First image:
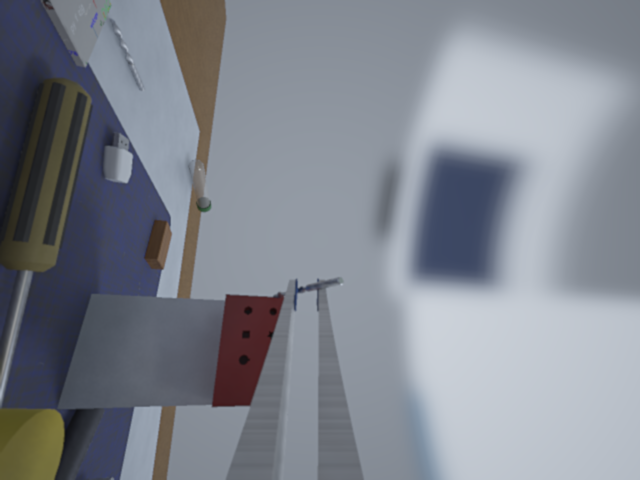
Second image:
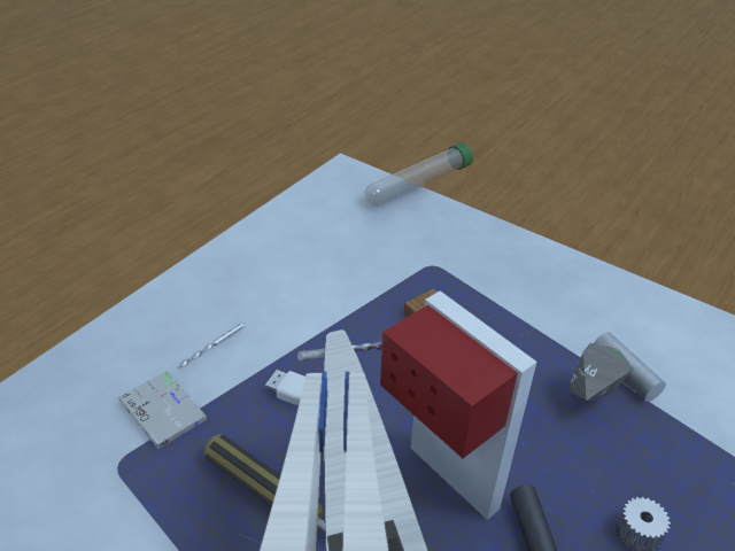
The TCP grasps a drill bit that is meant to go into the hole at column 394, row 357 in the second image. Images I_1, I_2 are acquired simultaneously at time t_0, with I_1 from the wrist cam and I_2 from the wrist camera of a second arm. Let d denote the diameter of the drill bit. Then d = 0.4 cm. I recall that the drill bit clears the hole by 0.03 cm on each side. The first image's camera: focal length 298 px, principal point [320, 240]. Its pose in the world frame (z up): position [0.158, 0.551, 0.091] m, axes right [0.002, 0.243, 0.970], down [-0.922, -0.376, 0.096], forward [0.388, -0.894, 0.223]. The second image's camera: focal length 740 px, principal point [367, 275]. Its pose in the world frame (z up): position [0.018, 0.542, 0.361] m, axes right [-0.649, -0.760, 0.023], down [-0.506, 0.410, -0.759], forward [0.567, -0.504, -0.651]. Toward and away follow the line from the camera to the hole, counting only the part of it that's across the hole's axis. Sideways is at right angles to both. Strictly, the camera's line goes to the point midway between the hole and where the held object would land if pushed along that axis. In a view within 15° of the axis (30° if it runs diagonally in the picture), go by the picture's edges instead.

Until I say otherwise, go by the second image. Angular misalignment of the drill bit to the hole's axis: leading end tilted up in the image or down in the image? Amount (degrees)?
15° down
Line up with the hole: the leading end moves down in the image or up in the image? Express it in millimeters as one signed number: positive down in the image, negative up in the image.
7.9
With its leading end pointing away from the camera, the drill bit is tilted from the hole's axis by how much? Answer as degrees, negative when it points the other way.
25
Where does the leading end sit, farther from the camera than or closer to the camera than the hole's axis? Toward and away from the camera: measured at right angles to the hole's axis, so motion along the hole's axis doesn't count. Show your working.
Leading end at [379, 346], hole at [394, 357]
Gap along the axis ≈ 1.0 mm
Pushed straight in, it lands at [381, 345]
Its miss has a component of 4.8 px farther from the camera
Scale that way ≈ 1.02 px/mm
Offset = 4.8 / 1.02 = 4.7 mm
Answer: farther
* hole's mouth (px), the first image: [273, 311]
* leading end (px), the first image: [275, 295]
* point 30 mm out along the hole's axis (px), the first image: [279, 301]
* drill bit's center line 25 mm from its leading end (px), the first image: [302, 289]
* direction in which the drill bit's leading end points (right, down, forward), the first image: [-0.68, 0.26, 0.69]
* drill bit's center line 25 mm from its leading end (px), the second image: [345, 350]
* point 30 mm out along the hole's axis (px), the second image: [344, 388]
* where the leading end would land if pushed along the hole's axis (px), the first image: [275, 296]
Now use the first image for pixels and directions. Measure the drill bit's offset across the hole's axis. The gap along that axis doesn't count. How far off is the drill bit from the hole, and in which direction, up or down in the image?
9.1 mm up
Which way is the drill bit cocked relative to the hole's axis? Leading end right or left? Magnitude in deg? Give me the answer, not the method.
29° left
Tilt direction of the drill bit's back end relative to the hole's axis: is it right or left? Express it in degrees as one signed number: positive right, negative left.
29
